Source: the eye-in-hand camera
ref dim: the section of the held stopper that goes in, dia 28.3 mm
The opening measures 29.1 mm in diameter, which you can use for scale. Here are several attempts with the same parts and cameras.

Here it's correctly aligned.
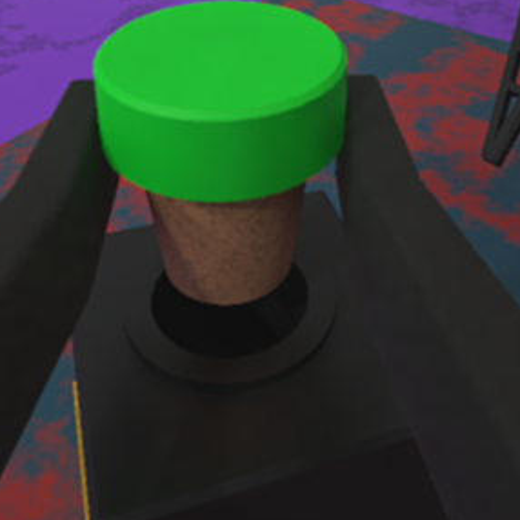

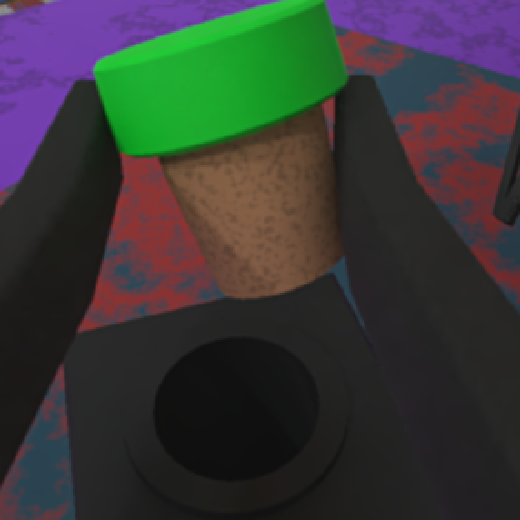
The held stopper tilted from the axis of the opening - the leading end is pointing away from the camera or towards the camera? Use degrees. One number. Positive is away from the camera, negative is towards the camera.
-20.8

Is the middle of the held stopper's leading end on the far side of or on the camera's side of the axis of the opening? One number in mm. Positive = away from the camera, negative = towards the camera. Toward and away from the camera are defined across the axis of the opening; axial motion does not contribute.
6.2

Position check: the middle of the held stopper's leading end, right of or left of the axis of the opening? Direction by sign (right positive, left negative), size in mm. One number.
8.2

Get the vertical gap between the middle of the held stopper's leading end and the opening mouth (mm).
25.3 mm

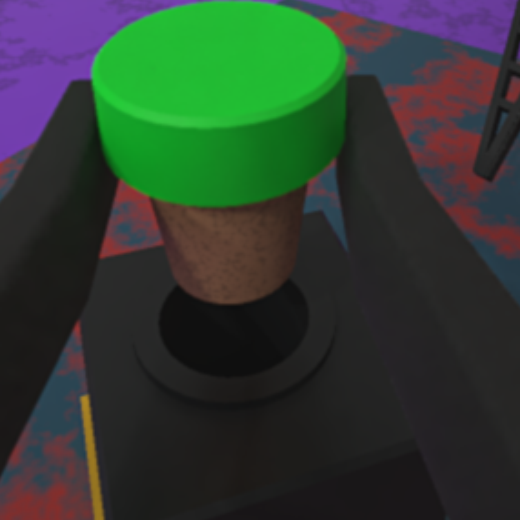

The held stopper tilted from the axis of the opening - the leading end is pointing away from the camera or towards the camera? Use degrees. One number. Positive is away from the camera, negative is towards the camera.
1.4

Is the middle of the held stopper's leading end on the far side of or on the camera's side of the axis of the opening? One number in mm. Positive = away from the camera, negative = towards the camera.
-2.9

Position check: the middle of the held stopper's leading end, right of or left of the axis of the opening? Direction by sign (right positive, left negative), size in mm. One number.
0.2

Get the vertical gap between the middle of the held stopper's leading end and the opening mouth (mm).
17.2 mm
